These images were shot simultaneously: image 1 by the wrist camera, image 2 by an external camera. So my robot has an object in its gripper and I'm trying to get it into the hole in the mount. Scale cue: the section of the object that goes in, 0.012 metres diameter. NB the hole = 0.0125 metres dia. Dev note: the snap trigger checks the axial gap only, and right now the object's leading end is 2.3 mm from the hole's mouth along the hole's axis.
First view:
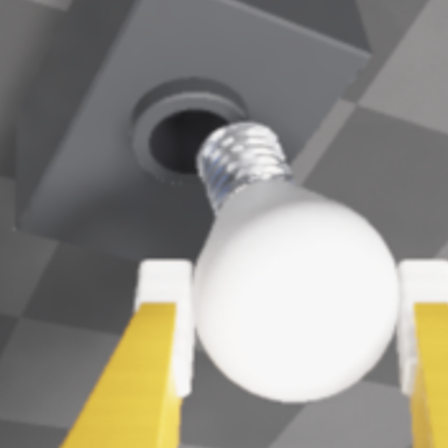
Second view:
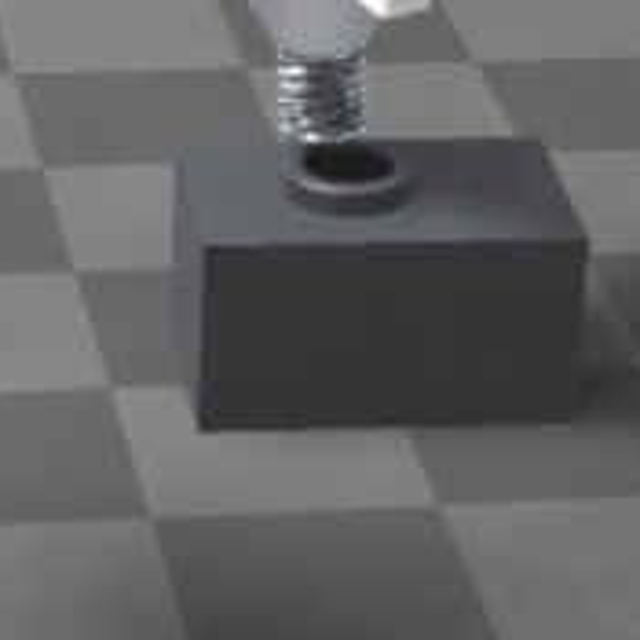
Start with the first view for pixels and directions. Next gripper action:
Swing the object's tail end 9 degrees left, pivoting on its leading end. Move the object 6.0 mm left and 0.9 mm to the near side. Then push it straight in.

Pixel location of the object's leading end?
(236, 152)

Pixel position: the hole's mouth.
(192, 142)

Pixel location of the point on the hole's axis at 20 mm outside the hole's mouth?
(206, 246)

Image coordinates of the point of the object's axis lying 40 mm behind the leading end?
(328, 377)

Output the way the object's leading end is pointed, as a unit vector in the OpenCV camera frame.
[-0.31, -0.74, 0.60]

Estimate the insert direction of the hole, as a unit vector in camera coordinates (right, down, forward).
[-0.15, -0.76, 0.63]

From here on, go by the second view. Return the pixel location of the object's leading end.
(324, 133)

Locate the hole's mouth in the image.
(348, 165)

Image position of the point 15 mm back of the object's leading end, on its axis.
(320, 21)

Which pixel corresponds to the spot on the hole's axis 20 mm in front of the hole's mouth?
(356, 20)

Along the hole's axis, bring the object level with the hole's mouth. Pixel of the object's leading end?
(323, 149)

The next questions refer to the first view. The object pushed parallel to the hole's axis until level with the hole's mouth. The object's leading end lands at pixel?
(234, 140)
